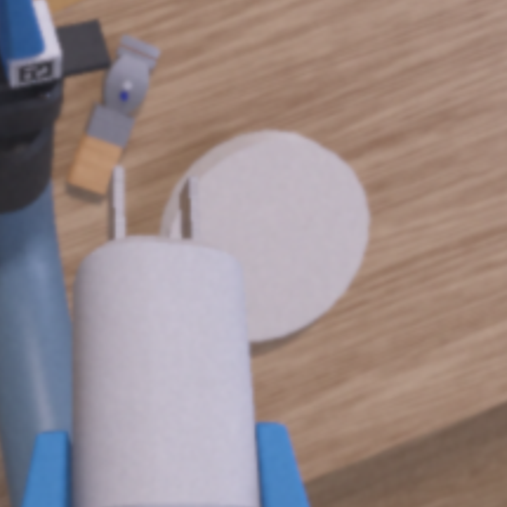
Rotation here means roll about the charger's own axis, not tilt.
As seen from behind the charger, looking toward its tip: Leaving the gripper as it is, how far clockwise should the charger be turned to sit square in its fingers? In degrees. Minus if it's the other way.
-15
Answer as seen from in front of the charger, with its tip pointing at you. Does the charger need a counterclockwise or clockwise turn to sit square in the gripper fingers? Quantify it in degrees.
15° clockwise
